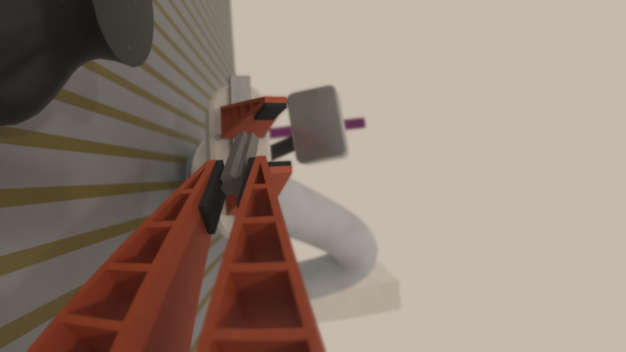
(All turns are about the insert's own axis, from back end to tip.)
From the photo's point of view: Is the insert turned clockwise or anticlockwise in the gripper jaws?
Anticlockwise

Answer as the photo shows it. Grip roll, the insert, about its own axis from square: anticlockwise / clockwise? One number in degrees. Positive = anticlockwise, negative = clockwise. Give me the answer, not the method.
+27

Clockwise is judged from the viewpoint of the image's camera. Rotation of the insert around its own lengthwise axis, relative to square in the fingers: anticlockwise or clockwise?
Anticlockwise

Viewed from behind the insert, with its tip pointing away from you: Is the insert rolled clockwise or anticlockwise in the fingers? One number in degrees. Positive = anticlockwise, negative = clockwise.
+27
